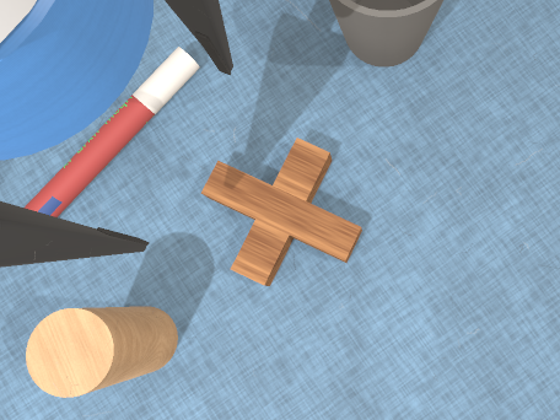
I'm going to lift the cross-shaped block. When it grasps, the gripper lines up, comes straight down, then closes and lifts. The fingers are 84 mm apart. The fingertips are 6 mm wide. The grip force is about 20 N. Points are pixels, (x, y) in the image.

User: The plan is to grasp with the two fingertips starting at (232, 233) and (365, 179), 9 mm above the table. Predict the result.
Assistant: It's held firmly, and lifts cleanly.
